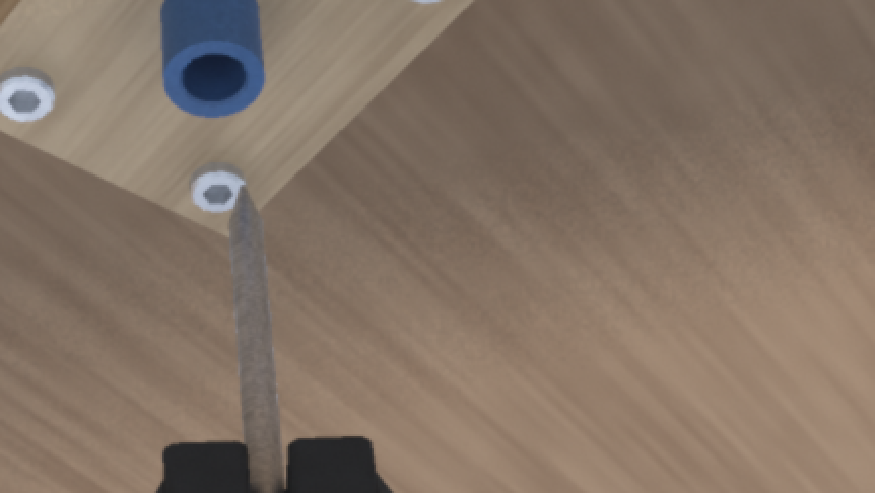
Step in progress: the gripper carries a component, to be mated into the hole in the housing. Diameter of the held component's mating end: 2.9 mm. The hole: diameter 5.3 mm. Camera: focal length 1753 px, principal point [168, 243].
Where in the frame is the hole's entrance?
[213, 79]

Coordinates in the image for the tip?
[242, 185]

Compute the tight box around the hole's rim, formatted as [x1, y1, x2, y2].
[181, 55, 246, 103]

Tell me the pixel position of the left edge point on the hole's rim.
[181, 82]

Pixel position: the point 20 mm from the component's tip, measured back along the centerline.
[257, 374]

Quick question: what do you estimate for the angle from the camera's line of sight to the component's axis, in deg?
47

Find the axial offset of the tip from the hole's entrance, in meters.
0.0025

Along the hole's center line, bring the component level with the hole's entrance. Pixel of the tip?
[241, 165]

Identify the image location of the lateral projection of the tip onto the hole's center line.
[215, 100]

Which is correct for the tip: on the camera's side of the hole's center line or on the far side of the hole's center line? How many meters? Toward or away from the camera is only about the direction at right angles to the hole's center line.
0.0101 m to the far side

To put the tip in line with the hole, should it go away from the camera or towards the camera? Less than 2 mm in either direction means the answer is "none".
Towards

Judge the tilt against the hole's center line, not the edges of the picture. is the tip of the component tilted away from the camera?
no

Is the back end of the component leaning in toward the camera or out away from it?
away
